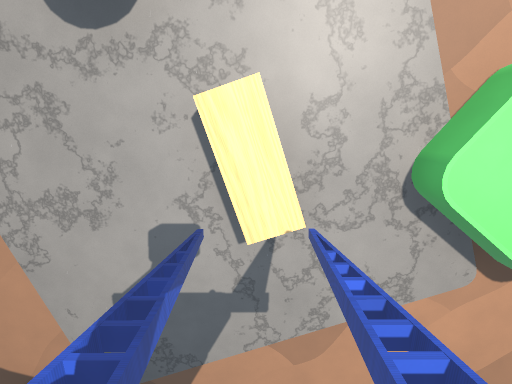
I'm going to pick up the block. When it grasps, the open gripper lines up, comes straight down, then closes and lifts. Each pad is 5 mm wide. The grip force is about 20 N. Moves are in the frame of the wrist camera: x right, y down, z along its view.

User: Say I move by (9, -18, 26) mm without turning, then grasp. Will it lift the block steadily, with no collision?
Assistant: No
